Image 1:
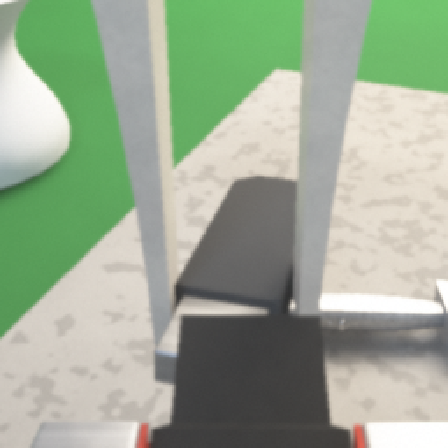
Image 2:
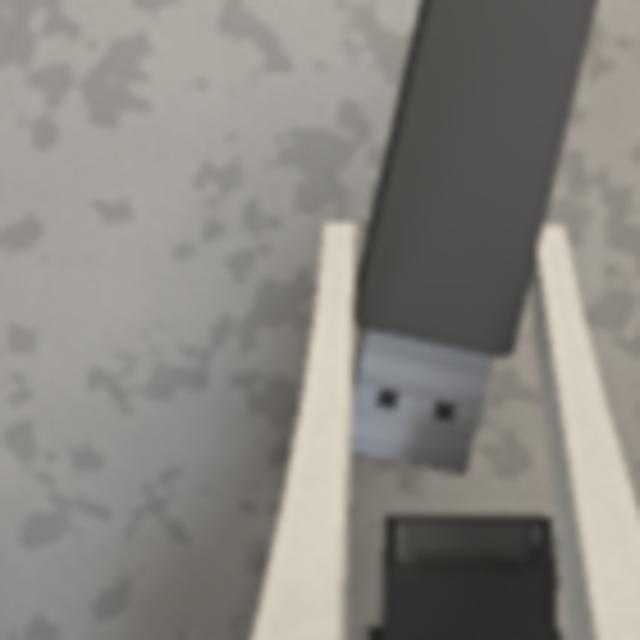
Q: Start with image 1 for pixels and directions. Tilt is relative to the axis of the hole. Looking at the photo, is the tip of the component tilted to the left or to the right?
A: To the left.
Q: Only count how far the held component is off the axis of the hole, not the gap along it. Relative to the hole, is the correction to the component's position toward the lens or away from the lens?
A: Toward the lens
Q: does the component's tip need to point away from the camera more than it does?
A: yes
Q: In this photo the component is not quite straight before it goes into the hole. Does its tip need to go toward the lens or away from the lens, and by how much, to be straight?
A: Away from the lens, 14°
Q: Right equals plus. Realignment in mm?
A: 6 mm
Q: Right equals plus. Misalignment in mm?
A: -6 mm
